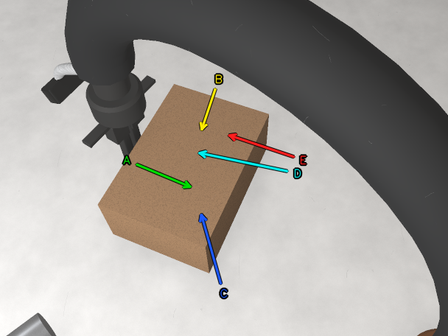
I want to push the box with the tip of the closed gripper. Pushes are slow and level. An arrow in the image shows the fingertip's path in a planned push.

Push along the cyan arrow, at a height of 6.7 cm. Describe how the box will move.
It slides, and turns counterclockwise by about 10° (seen from above).
